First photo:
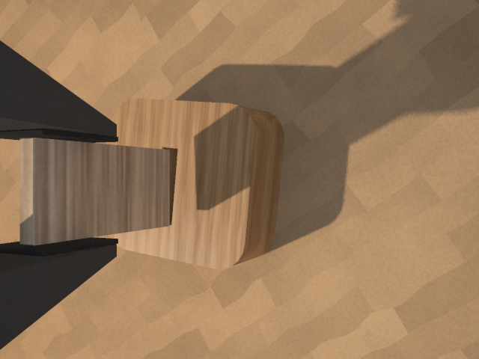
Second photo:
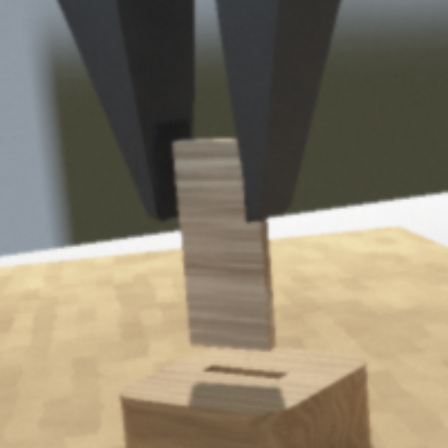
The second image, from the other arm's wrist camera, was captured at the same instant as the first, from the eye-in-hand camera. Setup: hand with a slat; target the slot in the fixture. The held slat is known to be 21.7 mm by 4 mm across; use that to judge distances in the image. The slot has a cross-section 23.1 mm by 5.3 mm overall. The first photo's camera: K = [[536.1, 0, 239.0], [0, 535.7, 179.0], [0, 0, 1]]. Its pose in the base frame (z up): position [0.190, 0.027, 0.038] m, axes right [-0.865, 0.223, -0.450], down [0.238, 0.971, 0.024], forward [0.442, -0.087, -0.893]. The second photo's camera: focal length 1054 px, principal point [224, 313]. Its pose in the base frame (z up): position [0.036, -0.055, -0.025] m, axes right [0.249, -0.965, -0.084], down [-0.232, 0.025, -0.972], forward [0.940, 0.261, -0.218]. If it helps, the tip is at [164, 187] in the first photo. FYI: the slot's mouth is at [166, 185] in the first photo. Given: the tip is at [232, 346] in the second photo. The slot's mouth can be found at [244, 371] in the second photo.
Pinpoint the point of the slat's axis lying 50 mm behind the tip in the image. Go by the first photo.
[26, 191]
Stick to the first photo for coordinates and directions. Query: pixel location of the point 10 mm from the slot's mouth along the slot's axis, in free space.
[147, 187]
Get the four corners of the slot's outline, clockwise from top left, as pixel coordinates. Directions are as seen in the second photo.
[200, 370], [212, 365], [289, 373], [277, 379]
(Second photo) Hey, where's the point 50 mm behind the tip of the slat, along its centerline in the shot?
[217, 140]
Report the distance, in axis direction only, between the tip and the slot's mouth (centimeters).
0.77 cm
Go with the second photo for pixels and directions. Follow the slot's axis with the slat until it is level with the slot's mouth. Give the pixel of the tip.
[235, 376]
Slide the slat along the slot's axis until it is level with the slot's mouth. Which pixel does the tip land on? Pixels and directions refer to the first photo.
[178, 186]
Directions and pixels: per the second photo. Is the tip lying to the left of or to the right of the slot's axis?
Left
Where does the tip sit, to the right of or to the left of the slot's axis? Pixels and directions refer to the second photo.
Left
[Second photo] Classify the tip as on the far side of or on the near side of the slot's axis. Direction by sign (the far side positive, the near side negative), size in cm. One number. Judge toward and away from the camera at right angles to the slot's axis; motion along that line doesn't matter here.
-0.36
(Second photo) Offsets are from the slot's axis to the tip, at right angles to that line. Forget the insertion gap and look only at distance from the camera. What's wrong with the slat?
Too close to the camera.
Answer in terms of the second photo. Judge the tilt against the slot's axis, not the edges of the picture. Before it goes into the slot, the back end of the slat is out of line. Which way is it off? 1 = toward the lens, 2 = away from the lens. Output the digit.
1
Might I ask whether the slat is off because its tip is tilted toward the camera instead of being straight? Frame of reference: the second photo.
No
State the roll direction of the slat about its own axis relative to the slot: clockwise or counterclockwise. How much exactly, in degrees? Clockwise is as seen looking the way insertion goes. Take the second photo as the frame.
Counterclockwise, 6°
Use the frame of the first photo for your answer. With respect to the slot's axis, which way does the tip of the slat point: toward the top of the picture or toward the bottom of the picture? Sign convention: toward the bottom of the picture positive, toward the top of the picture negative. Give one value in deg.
1
